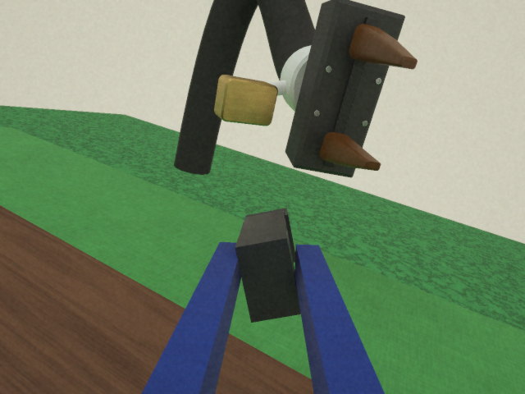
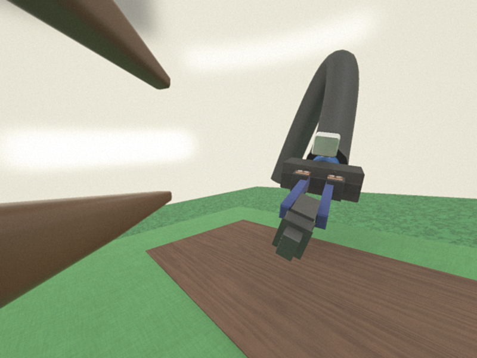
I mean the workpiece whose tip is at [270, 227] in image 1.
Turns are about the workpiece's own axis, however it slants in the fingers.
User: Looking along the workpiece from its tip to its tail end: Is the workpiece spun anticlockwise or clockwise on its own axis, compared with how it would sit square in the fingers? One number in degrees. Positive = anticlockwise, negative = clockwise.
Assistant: -13
